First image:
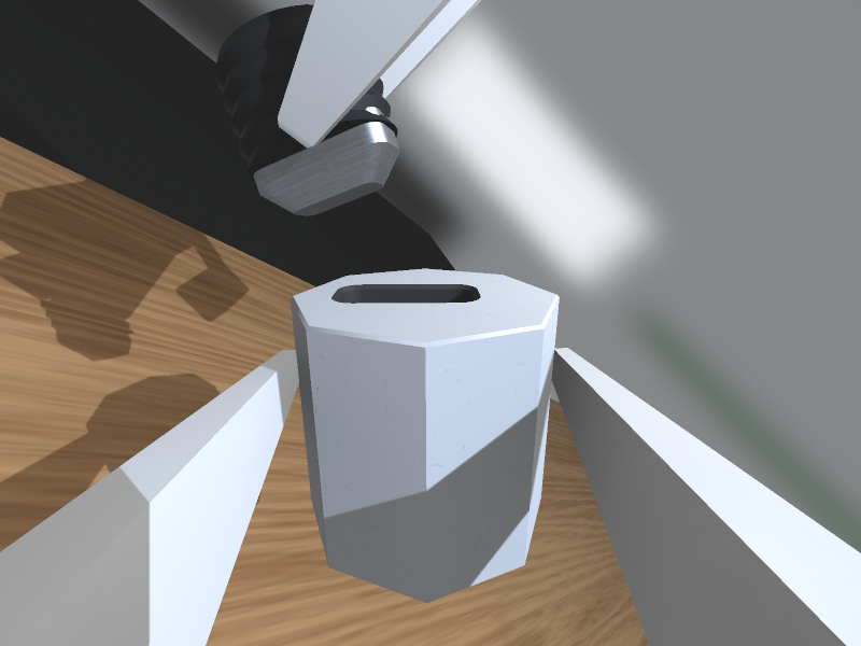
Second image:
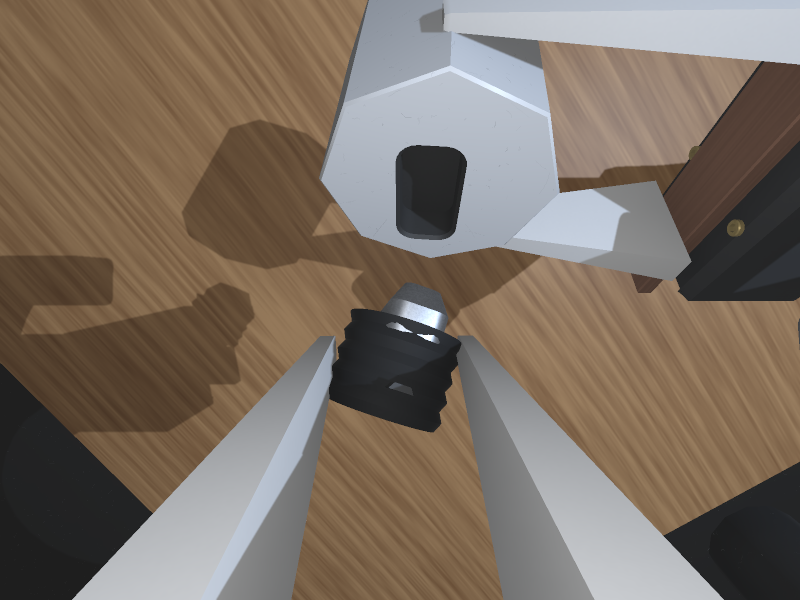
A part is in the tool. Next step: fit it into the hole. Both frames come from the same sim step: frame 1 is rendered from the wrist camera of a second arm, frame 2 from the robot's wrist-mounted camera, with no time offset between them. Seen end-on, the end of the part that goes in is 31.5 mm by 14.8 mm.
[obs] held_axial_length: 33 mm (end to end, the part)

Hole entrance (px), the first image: (406, 292)
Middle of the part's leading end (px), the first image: (339, 200)
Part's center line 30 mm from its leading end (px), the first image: (295, 65)
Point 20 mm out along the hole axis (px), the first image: (405, 205)
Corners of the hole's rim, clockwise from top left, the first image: (344, 285), (471, 284), (478, 301), (332, 302)
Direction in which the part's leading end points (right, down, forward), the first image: [0.30, 0.95, 0.08]
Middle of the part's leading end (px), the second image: (417, 294)
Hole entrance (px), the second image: (428, 198)
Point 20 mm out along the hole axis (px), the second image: (424, 259)
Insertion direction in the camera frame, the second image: [0.08, -0.86, 0.51]
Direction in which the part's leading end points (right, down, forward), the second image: [0.30, -0.93, 0.21]
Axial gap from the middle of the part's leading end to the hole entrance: 21.1 mm
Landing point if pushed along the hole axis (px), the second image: (421, 234)
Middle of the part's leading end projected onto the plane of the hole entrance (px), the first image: (345, 292)

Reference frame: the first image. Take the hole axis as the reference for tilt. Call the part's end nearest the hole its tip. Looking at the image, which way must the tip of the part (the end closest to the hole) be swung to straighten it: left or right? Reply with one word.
left

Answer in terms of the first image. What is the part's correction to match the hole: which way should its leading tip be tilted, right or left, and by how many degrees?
Left, 16 degrees

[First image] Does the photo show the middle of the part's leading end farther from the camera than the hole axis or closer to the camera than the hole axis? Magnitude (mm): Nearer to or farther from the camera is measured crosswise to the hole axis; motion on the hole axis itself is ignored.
Farther, 2.8 mm

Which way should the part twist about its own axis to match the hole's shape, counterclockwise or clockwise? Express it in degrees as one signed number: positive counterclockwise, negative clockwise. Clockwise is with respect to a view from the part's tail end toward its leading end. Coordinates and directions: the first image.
13

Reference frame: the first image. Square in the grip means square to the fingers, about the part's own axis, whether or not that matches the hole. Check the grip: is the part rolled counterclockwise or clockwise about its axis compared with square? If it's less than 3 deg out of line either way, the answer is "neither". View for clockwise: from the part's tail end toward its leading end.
Clockwise

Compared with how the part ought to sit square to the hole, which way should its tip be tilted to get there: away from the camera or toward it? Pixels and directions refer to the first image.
Away from the camera

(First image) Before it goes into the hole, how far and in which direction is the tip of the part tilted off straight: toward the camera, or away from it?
16° toward the camera

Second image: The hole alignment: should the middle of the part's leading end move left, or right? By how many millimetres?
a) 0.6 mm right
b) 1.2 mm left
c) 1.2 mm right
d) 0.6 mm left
c

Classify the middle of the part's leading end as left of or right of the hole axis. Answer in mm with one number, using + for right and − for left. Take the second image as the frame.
-1.2

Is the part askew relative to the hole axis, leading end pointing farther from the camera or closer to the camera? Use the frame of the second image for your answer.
Closer

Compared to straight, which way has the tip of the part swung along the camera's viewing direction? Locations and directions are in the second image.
Toward the camera
